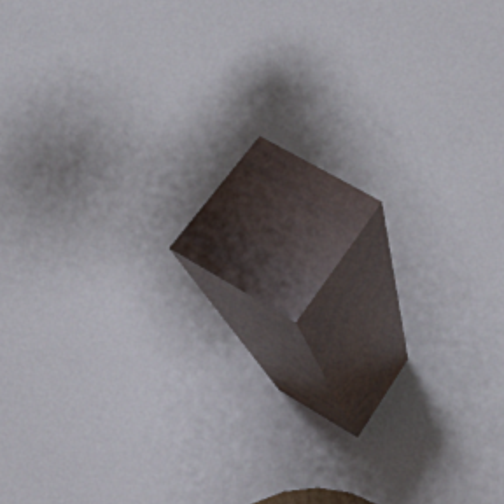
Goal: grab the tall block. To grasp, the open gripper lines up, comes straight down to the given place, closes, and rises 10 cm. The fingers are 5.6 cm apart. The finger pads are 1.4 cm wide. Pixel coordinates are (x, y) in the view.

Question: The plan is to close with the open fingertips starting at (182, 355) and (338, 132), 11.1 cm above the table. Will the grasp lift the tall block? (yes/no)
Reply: no
